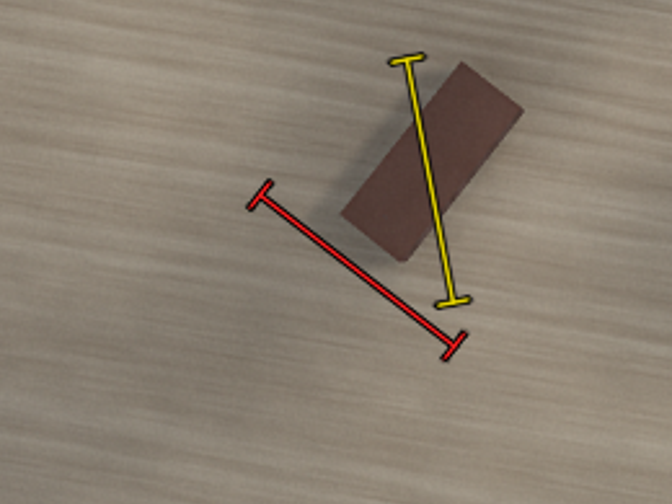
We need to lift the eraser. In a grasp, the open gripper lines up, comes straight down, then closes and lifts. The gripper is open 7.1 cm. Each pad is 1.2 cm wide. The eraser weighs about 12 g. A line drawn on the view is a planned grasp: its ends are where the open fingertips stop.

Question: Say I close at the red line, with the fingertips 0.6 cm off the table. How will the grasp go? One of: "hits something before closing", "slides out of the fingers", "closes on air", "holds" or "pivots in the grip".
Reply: closes on air
